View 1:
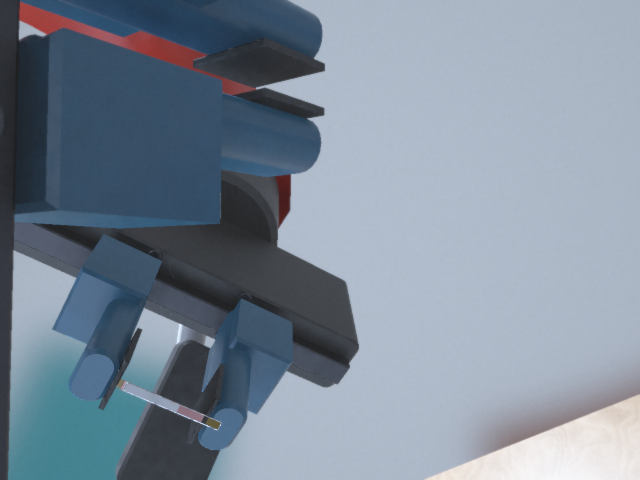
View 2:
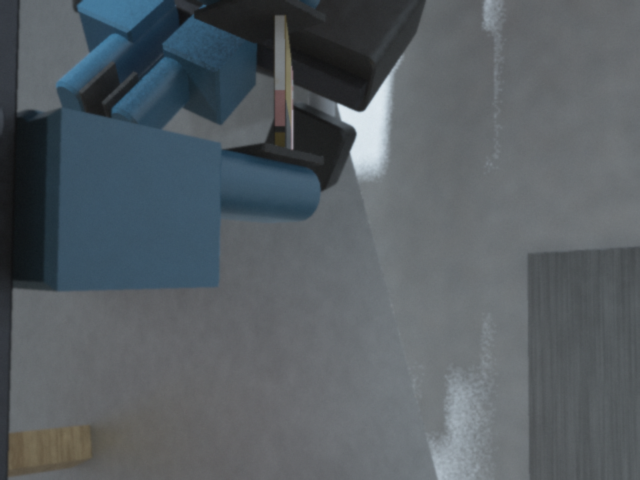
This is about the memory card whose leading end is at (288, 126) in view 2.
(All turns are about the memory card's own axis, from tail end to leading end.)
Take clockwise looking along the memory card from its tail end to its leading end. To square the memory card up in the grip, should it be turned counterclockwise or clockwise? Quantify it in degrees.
1° clockwise
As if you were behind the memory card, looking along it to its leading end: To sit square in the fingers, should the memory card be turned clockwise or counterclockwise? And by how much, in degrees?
1° clockwise
